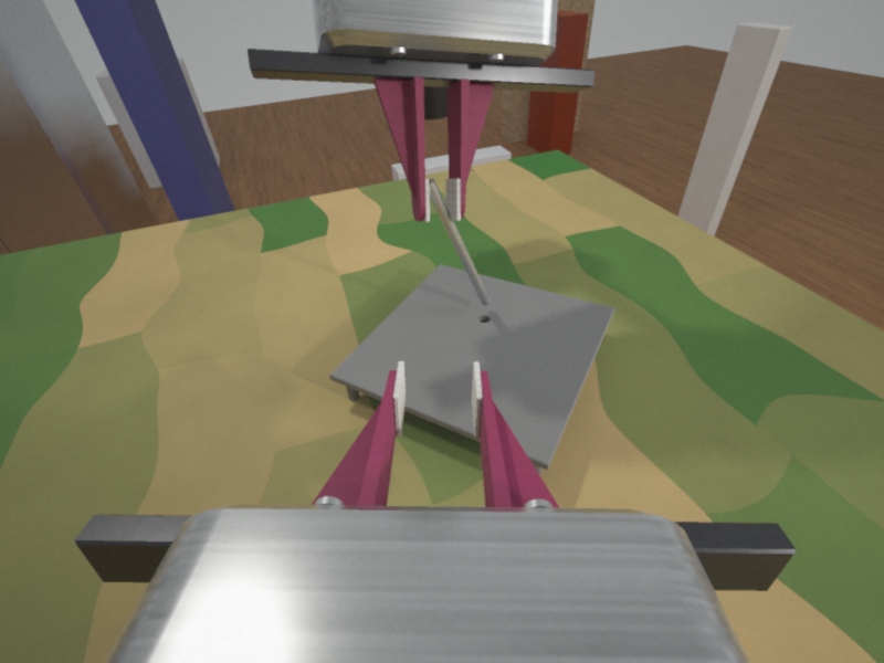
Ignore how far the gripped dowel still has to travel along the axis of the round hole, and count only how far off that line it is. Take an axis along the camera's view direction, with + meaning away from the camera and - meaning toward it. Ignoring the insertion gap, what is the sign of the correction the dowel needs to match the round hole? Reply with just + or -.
-

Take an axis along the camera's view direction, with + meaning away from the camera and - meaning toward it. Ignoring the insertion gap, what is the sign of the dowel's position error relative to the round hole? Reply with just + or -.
+

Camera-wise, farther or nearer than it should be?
Farther

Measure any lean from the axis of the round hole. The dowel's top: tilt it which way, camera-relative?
Away from the camera.

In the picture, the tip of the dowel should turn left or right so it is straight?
left

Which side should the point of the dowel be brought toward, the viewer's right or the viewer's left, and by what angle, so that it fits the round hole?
The viewer's left, 19°
